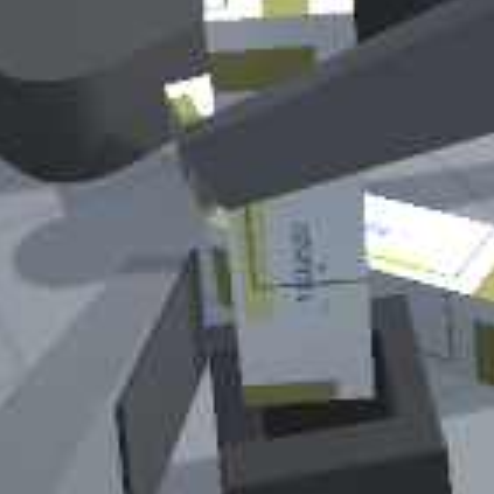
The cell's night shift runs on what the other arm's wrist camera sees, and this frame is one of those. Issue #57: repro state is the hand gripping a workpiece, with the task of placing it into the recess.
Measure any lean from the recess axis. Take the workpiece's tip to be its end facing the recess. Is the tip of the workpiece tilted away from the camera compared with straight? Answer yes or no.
yes
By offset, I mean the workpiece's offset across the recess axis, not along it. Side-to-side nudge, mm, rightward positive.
1.8 mm
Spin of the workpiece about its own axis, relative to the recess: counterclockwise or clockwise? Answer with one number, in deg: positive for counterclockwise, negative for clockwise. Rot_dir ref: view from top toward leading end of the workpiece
-5
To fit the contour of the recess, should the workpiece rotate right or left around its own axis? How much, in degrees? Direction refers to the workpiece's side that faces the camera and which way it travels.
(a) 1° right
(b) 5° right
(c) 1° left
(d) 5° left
b
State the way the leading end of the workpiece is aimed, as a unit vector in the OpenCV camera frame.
[0.03, 0.86, 0.51]
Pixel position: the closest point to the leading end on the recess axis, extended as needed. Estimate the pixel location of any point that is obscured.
x=320, y=366
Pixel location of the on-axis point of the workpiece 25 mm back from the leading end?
x=297, y=227
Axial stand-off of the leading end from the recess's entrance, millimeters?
3.3 mm
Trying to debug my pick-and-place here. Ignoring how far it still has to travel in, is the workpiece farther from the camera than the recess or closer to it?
Farther
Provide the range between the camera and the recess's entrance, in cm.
26.8 cm
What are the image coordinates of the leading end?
x=307, y=358
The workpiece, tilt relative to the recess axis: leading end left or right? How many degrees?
3° left
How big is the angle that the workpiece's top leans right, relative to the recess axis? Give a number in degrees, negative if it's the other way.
+3
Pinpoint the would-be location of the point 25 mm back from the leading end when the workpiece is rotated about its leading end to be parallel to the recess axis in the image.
x=289, y=226
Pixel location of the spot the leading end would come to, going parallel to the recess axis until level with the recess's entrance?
x=310, y=375
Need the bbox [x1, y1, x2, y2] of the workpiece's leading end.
[244, 313, 374, 406]
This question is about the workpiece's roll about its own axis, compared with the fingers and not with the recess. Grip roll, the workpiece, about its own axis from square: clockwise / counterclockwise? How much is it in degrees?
19° counterclockwise
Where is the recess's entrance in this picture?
x=323, y=383
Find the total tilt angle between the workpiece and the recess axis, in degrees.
3
